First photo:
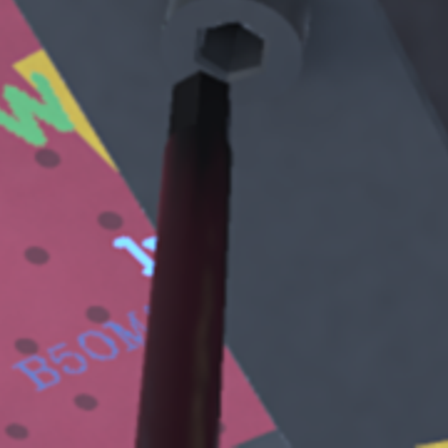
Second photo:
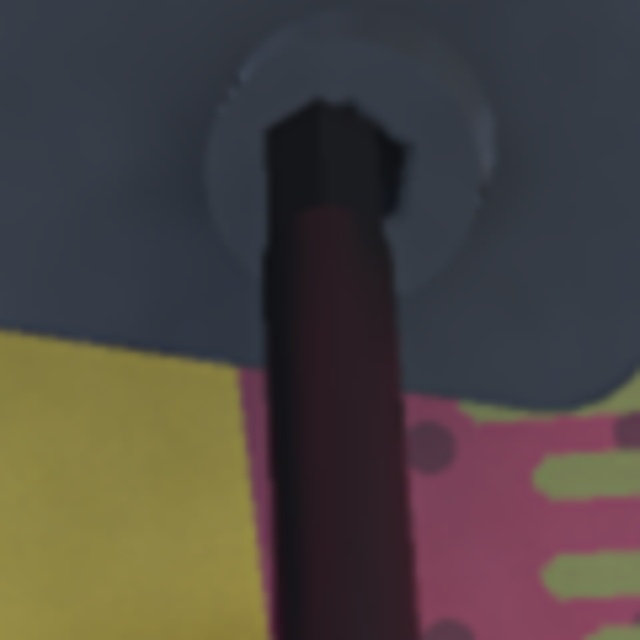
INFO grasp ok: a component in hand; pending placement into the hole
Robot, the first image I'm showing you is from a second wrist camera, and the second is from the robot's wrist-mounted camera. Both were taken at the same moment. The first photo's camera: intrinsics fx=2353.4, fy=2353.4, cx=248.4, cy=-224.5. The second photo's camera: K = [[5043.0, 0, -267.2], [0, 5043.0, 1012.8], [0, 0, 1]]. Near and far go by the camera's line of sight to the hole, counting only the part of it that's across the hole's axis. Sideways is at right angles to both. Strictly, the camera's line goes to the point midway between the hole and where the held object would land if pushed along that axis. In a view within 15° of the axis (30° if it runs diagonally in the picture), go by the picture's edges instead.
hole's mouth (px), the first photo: [231, 51]
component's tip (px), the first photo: [202, 97]
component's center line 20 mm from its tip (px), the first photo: [193, 218]
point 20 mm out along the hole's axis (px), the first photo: [197, 216]
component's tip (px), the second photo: [320, 149]
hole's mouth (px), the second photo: [341, 175]
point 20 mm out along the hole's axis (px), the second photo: [278, 310]
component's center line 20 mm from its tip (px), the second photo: [333, 387]
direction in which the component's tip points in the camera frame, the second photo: [0.06, -0.62, 0.78]
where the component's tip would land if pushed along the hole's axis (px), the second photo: [334, 122]
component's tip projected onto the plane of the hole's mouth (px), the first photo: [209, 62]
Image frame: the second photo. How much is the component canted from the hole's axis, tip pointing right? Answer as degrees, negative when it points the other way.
-14
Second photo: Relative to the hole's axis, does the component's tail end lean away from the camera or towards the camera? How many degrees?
8 degrees away
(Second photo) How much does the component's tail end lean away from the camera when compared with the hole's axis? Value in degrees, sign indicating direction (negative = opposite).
+8
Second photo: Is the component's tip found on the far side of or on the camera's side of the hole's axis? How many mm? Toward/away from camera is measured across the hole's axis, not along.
2.1 mm to the camera's side
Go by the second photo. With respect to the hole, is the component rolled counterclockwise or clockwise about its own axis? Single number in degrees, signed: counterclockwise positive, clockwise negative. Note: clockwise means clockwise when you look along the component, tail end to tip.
+9
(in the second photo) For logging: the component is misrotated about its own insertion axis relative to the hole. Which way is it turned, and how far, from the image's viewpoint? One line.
counterclockwise 9 degrees
